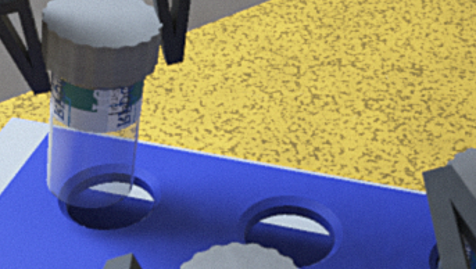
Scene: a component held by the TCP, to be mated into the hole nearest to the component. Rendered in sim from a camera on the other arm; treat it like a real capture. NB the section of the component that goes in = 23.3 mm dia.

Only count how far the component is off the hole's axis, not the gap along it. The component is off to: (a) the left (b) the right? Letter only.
a
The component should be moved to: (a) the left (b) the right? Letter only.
b
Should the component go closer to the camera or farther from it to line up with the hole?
Farther
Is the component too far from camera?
No
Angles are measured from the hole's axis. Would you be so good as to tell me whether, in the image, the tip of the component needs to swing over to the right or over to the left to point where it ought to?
It needs to swing 8° over to the right.
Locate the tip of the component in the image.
(90, 183)
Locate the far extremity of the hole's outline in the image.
(107, 168)
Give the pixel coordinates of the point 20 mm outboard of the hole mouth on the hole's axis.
(105, 138)
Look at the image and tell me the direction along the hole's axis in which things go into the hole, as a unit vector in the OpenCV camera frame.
[-0.03, 0.84, 0.55]
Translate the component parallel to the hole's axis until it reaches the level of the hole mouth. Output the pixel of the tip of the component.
(92, 204)
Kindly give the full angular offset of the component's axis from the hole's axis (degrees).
8°
